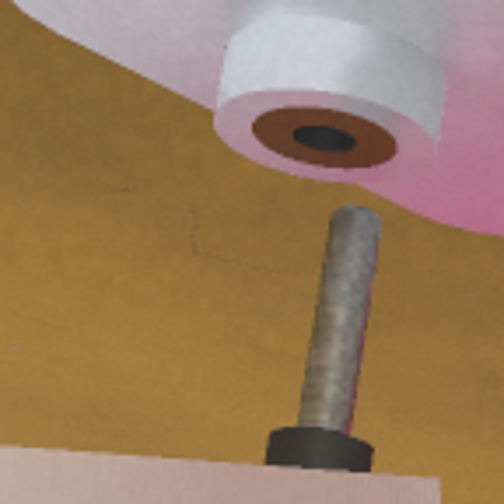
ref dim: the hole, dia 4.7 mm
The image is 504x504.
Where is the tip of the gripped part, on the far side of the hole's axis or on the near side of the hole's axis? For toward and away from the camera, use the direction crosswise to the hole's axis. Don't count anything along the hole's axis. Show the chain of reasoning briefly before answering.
Tip at [357, 212], hole at [324, 138]
Gap along the axis ≈ 2.3 mm
Pushed straight in, it lands at [362, 184]
Its miss has a component of 39.9 px to the far side
Scale that way ≈ 5.14 px/mm
Offset = 39.9 / 5.14 = 7.8 mm
Final answer: Far side
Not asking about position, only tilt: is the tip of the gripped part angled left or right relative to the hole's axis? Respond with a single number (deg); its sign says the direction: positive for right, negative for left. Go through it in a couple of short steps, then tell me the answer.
Tip at [357, 212]
10 mm back along its center line: [338, 337]
If it were straight, that would be at [338, 337]
The difference has a component of 0.6 px left
At about 13.54 px/mm, that's 0.6 / 13.54 = 0.0 mm
Its back end leans asin(0.0 / 10) = 0° that way
Final answer: 0
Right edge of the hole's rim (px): [356, 143]
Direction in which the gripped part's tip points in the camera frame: [0.15, -0.92, 0.36]
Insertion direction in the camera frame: [0.14, -0.92, 0.37]
